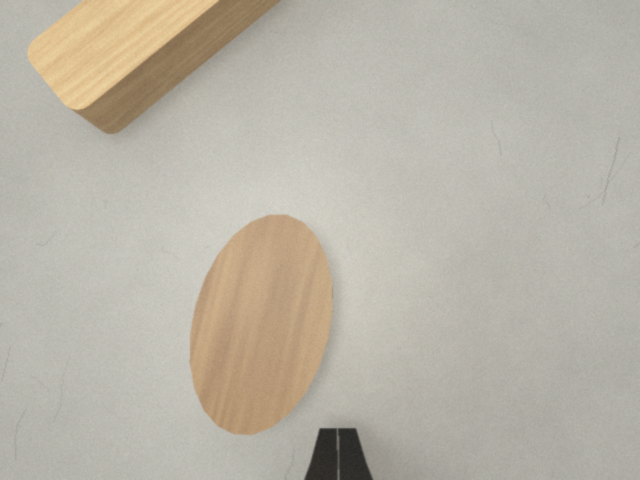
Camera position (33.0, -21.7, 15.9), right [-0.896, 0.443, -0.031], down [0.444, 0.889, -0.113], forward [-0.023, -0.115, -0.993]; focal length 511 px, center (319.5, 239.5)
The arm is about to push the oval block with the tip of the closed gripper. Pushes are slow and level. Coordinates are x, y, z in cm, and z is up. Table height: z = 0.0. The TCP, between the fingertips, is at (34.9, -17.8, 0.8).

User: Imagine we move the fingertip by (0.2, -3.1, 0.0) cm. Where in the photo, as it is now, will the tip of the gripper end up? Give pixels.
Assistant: (283, 356)

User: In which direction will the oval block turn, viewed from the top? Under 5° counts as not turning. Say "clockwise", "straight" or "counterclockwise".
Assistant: straight
